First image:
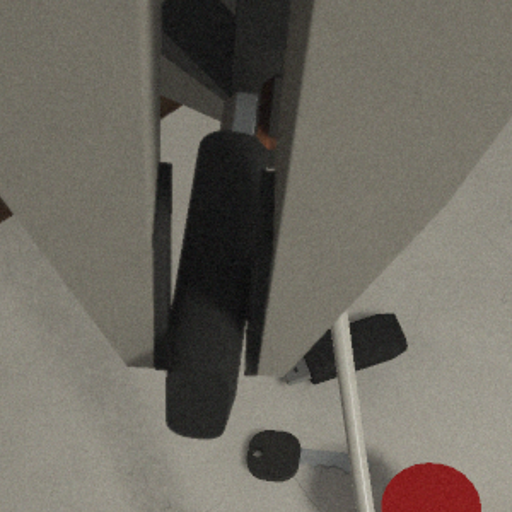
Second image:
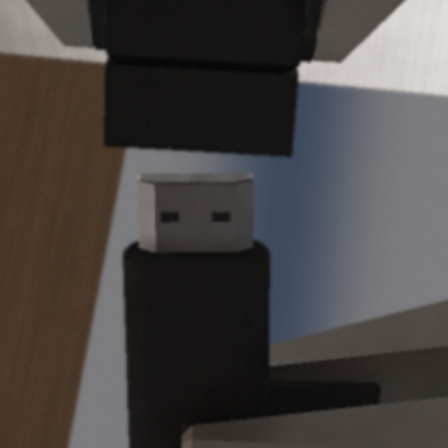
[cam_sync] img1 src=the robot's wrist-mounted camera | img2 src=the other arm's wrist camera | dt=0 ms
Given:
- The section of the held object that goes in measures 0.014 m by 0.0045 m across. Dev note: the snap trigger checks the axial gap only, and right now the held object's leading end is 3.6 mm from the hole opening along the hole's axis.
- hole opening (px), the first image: (276, 113)
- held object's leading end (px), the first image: (238, 131)
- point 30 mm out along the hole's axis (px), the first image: (270, 290)
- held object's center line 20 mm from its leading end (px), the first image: (221, 241)
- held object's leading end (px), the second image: (195, 177)
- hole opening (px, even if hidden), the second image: (199, 135)
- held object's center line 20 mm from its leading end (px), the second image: (197, 331)
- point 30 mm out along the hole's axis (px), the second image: (187, 351)
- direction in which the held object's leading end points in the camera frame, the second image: [0.00, -0.94, -0.35]
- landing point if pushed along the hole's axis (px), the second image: (197, 148)
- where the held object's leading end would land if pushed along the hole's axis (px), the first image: (239, 111)
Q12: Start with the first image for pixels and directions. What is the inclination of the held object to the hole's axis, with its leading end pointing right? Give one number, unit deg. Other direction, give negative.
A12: 4.3
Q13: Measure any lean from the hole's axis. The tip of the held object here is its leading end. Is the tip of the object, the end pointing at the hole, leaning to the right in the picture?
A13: Yes
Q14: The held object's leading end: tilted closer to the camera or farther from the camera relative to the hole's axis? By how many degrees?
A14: 3.8° farther
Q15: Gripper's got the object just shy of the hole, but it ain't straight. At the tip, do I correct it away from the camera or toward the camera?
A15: Toward
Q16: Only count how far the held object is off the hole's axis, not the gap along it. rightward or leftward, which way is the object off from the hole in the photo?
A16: leftward
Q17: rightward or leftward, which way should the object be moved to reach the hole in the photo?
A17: rightward
